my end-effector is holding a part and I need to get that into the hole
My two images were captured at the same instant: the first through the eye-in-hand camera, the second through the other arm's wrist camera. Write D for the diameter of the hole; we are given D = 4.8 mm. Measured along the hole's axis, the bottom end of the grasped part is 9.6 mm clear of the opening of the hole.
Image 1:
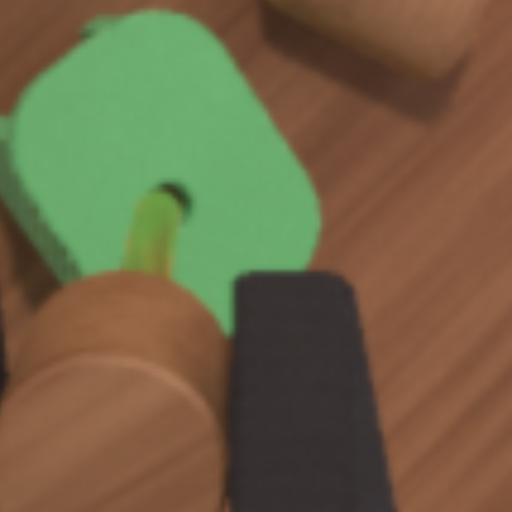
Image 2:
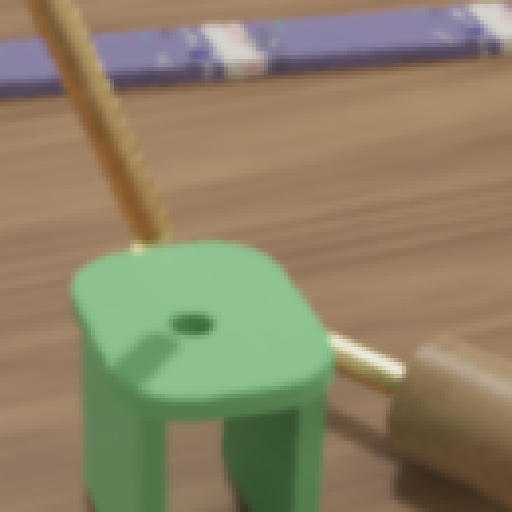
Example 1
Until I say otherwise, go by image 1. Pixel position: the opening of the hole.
[170, 207]

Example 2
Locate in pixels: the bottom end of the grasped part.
[157, 212]

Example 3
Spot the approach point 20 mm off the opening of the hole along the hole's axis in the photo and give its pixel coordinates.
[239, 228]

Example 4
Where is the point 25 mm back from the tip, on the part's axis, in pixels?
[144, 282]

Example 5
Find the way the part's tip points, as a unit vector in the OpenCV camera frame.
[0.00, -0.33, 0.95]

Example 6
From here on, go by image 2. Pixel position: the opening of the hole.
[192, 323]

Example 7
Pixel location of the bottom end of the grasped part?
[155, 236]

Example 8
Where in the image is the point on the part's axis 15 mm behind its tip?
[101, 118]

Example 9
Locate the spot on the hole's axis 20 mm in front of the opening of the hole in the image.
[195, 157]

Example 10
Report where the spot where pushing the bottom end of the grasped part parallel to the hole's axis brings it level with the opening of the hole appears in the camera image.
[155, 314]

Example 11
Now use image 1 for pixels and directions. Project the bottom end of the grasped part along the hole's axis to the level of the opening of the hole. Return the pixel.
[127, 203]

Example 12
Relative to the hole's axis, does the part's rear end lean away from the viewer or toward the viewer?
toward

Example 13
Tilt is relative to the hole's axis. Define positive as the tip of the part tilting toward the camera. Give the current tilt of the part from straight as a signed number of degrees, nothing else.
-18

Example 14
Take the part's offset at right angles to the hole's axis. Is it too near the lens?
Yes

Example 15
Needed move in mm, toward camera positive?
-4.4 mm

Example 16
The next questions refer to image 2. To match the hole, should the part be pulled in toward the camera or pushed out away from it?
Pulled in

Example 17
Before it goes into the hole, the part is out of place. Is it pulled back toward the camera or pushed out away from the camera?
Pushed out
